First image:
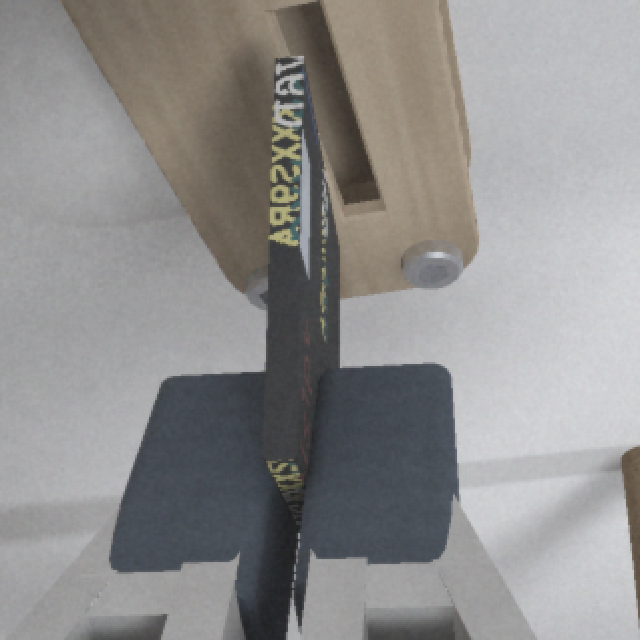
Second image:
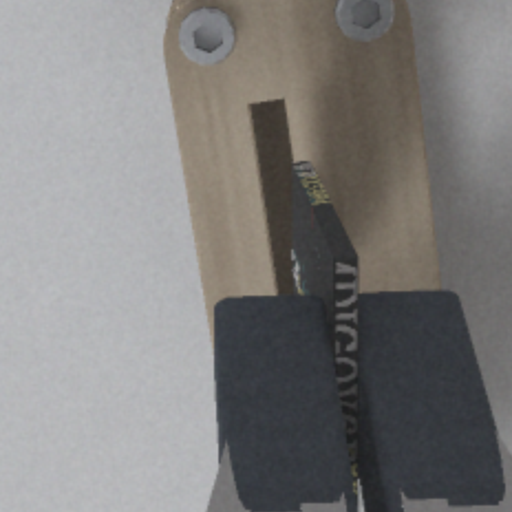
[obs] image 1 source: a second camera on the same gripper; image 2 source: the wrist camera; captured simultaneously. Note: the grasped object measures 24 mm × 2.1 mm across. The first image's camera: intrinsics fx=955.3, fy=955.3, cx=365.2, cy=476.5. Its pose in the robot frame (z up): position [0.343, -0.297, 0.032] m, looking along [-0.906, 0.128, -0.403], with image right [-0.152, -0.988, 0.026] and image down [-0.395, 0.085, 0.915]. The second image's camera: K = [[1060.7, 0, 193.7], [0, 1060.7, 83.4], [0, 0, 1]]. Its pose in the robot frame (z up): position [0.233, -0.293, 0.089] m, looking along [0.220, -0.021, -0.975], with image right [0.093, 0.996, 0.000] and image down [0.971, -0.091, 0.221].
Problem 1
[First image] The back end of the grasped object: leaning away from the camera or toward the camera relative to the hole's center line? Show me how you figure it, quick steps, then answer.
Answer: If it were straight, the grasped object would be seen about 48° from end-on
It's seen about 51° from end-on
Its back end leans 51 - 48 = 3° away from the camera, so its leading end points toward the camera
Answer: Away
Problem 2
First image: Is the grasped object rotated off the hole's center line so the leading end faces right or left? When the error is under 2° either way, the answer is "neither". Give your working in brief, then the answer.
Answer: Leading end at [311, 163]
20 mm back along its center line: [309, 374]
If it were straight, that would be at [312, 368]
The difference has a component of 3.7 px left
At about 13.03 px/mm, that's 3.7 / 13.03 = 0.3 mm
Its back end leans asin(0.3 / 20) = 1° that way, so its leading end points right
Answer: neither
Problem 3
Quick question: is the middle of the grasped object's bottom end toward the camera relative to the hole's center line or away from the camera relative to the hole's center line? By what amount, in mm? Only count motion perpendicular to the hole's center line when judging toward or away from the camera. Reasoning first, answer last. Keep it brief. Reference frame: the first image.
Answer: The first image: leading end at [311, 163], hole at [334, 126]
The second image: leading end at [301, 262], hole at [282, 205]
Let g be the gap along the axis, d the offset away from the first image's camera, and s the offset to the right in the first image
s ≈ -2.0 mm
In the first image it looks 3.0 mm out along the axis: 0.72 g + 0.69 d + 0.01 s = 3.0
In the second image it looks 6.9 mm out along the axis: 0.34 g - 0.89 d - 0.31 s = 6.9
Solving: g = 8.0 mm, d = -4.0 mm
Answer: Toward, 4.0 mm
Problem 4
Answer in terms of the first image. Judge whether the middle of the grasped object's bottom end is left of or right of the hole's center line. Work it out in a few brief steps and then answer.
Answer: Leading end at [311, 163], hole at [334, 126]
Gap along the axis ≈ 8.0 mm
Pushed straight in, it lands at [311, 92]
Its miss has a component of 22.1 px left
Scale that way ≈ 11.1 px/mm
Offset = 22.1 / 11.1 = 2.0 mm
Answer: Left
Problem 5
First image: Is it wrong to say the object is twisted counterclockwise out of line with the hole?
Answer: Yes
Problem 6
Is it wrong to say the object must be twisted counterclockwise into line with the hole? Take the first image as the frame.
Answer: No
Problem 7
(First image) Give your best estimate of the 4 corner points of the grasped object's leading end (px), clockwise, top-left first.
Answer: [275, 55], [303, 53], [339, 245], [318, 246]
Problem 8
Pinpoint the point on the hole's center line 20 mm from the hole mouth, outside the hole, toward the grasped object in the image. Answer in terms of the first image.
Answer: [337, 309]
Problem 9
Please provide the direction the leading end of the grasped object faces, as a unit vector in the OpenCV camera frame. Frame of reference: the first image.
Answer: [-0.01, -0.93, 0.36]
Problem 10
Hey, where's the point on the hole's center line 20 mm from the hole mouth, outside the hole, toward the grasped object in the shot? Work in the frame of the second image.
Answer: [298, 270]
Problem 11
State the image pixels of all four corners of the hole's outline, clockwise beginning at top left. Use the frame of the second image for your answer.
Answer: [249, 104], [285, 98], [314, 302], [280, 306]
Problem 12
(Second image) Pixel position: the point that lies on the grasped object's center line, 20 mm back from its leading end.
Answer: [326, 334]
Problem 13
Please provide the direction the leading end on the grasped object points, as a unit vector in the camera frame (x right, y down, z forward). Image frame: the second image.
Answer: [-0.02, -0.18, 0.98]
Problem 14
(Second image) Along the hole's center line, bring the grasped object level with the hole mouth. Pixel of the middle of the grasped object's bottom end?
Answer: [295, 237]
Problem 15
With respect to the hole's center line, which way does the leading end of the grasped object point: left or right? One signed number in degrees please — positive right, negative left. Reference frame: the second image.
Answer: -2
